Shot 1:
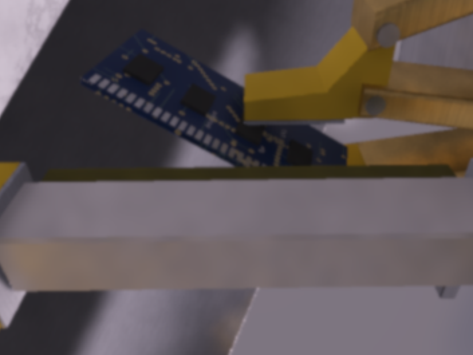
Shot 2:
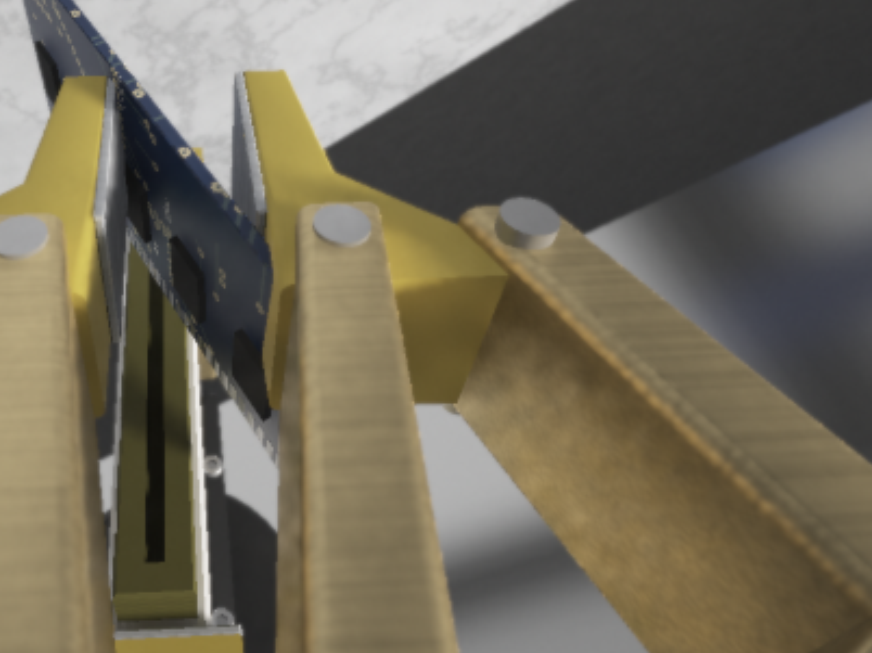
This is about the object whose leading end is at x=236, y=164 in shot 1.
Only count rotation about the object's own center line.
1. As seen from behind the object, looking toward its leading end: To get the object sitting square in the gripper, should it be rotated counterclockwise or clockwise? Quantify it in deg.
28 degrees clockwise
